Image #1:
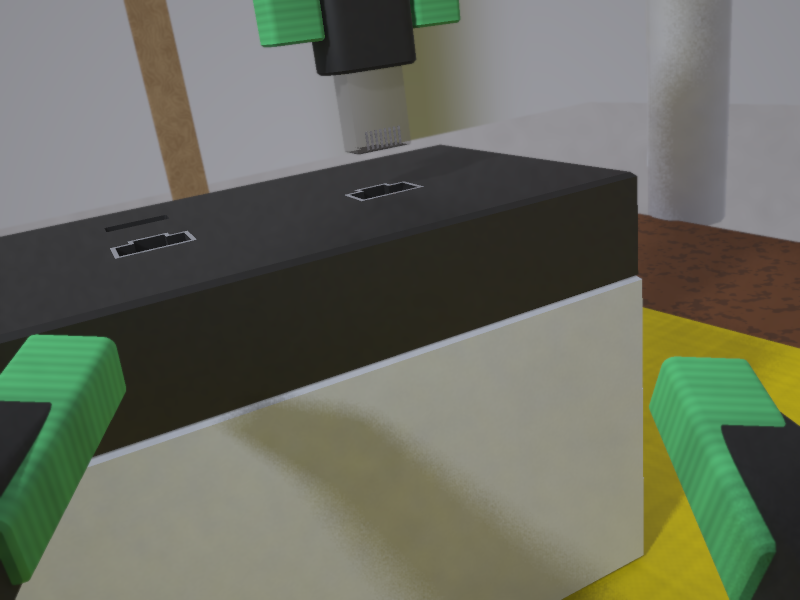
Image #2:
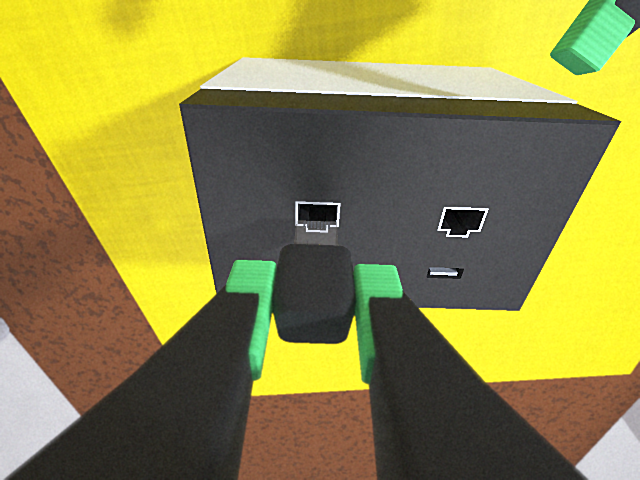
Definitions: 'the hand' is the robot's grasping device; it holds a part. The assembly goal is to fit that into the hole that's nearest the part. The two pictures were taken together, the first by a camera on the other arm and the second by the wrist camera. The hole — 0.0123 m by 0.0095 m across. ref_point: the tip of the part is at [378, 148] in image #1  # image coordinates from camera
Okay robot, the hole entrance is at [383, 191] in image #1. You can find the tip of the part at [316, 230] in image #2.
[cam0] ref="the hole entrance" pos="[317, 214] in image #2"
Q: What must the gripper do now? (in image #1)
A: It's lined up and straight, so push it straight in.
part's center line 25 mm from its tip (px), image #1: [359, 13]
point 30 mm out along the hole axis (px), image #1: [362, 34]
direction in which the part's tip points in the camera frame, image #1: [0.13, 0.93, 0.35]
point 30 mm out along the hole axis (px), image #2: [315, 278]
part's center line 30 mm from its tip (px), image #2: [313, 304]
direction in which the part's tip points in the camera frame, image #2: [0.01, -0.57, 0.82]
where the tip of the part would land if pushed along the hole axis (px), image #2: [317, 215]
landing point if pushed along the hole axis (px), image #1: [383, 190]
